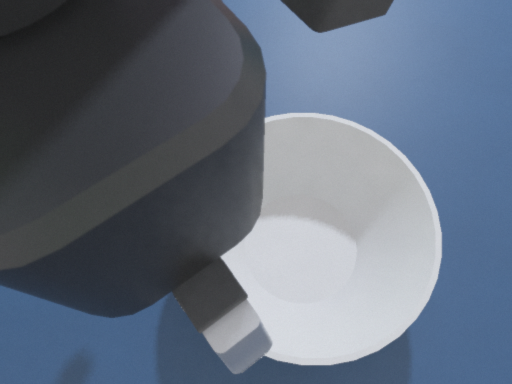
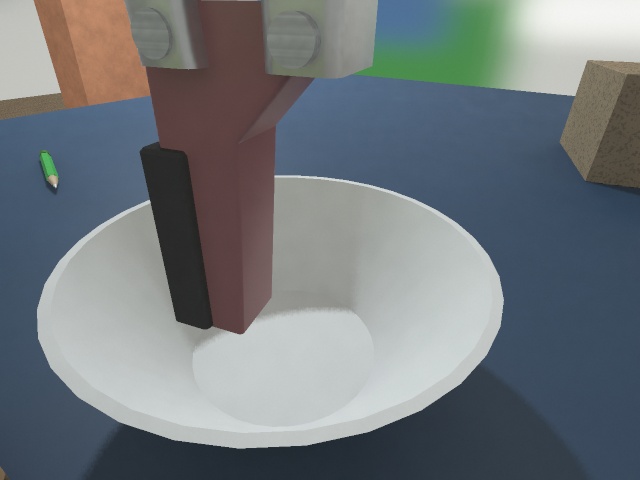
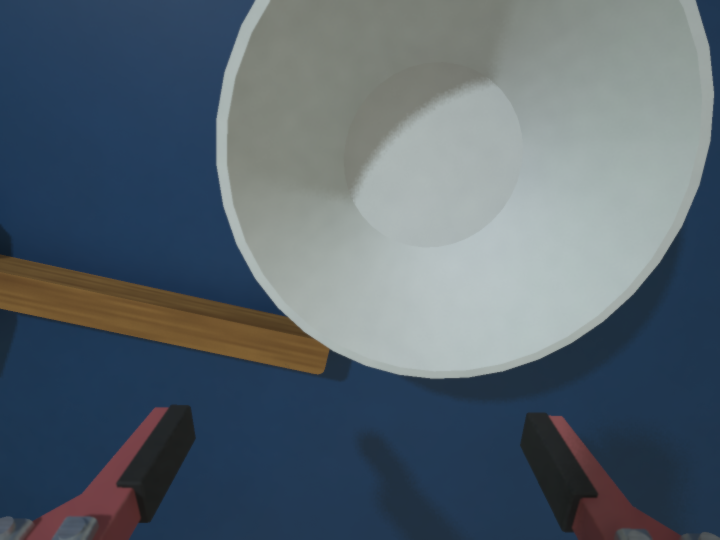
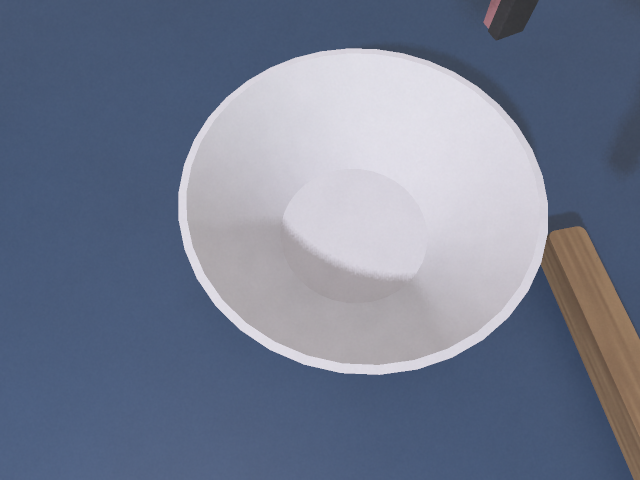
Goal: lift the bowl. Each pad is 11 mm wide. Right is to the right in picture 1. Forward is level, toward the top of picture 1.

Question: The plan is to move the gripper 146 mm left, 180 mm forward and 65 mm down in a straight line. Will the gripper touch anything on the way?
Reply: No.
